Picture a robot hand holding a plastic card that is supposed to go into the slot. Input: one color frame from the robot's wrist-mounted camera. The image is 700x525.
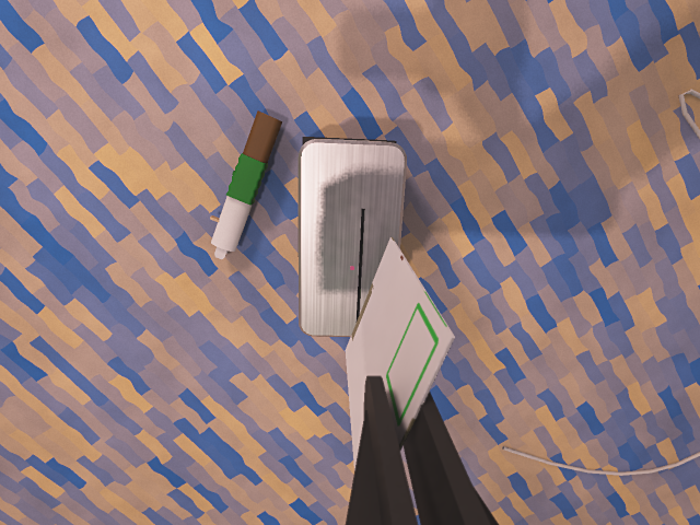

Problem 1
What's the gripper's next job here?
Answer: Twist the plastic card 17.8° anticlockwise, as seen from its rear end. Shift the plastic card 7 mm toward the viewer. Then guide it straight in.
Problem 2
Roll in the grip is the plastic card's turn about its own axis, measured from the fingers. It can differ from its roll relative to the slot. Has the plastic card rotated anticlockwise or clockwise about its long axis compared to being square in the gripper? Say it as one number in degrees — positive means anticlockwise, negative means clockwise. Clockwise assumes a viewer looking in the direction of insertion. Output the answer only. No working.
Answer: -17.8
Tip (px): (367, 296)
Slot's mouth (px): (360, 268)
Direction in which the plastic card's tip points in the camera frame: [-0.06, -0.30, 0.95]
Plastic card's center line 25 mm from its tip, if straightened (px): (374, 321)
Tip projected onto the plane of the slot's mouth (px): (364, 282)
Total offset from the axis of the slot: 7 mm
